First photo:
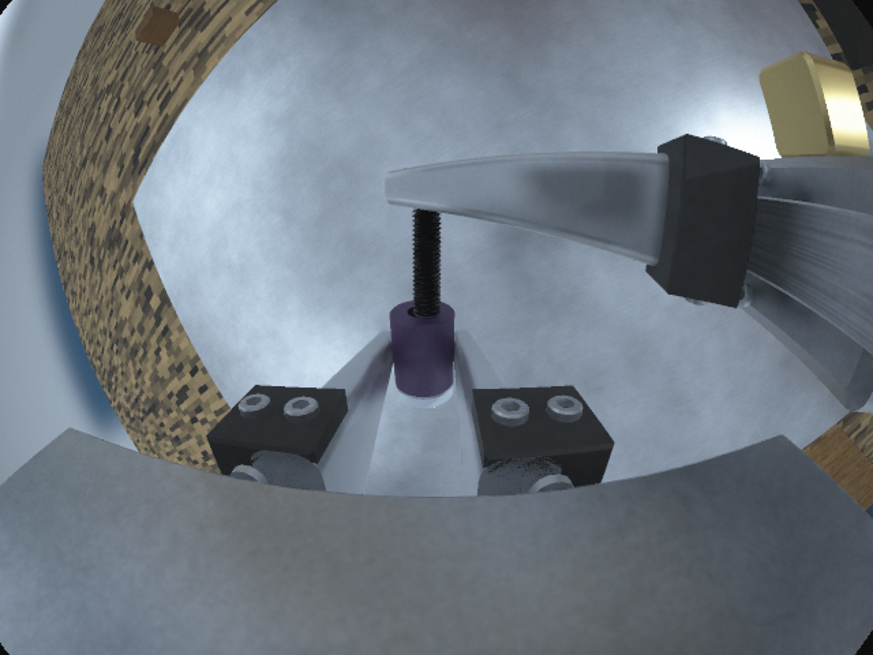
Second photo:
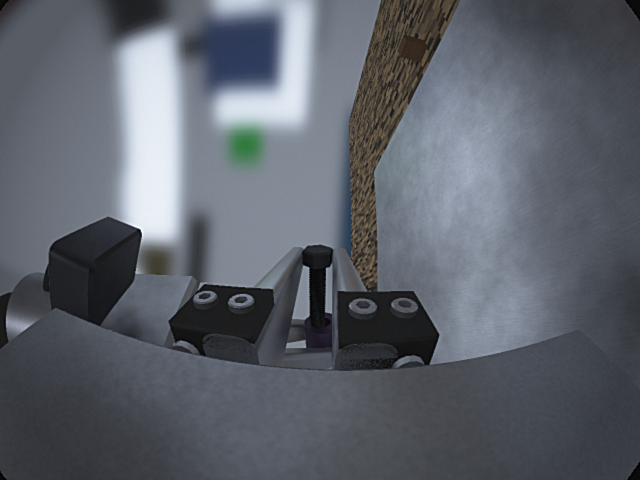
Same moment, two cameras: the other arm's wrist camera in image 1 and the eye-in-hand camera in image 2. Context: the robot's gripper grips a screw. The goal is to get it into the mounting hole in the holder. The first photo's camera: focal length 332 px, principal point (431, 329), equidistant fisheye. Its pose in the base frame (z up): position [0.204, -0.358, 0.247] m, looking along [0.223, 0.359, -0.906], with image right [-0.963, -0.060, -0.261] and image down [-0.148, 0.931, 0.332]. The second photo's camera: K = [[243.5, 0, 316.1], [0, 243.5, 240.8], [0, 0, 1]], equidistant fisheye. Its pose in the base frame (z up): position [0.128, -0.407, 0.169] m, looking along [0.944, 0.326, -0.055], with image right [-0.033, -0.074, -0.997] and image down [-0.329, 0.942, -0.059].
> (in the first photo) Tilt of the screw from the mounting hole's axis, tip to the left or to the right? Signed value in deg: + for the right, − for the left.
-1
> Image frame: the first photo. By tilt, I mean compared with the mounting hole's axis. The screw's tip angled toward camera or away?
toward
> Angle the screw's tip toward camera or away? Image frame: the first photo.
away
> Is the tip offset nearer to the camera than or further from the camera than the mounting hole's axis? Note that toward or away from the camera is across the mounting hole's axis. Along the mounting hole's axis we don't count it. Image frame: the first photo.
Nearer
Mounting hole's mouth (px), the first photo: (421, 311)
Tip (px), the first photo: (426, 313)
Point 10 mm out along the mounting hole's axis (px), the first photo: (420, 279)
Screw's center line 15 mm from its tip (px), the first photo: (426, 262)
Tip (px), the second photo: (317, 324)
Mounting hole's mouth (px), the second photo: (322, 322)
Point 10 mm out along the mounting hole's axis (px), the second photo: (321, 306)
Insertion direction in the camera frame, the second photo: [0.05, 0.96, 0.29]
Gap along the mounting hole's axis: 0.7 mm
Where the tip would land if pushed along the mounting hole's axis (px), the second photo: (317, 325)
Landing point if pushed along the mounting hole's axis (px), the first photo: (427, 315)
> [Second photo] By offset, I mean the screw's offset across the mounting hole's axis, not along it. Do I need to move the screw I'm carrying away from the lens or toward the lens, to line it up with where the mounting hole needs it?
I need to move it away from the lens.
